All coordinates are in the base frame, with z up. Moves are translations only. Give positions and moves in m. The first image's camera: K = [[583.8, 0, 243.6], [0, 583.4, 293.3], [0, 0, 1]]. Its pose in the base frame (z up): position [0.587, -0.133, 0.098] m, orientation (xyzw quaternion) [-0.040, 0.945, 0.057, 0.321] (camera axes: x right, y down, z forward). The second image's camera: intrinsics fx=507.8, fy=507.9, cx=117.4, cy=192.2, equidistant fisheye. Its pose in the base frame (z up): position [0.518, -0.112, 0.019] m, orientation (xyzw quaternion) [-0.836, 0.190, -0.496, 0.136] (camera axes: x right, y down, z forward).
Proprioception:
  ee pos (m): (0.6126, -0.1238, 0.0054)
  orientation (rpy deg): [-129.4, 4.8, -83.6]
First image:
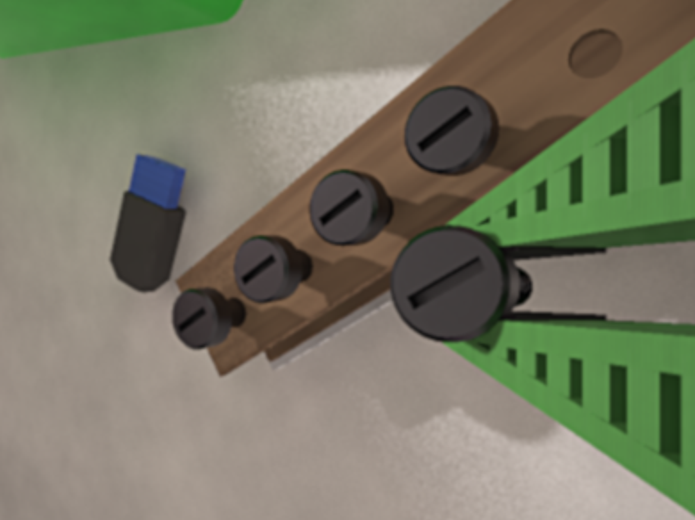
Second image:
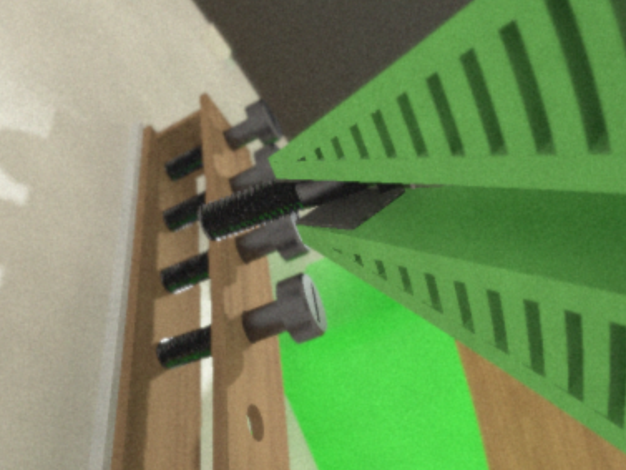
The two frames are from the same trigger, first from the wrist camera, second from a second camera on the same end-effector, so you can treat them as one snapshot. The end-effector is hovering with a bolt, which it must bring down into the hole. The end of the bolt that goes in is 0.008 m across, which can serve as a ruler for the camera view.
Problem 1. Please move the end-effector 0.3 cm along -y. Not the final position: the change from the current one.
(0.0000, -0.0030, 0.0000)

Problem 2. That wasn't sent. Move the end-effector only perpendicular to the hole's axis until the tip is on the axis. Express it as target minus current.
(-0.0085, -0.0414, 0.0000)
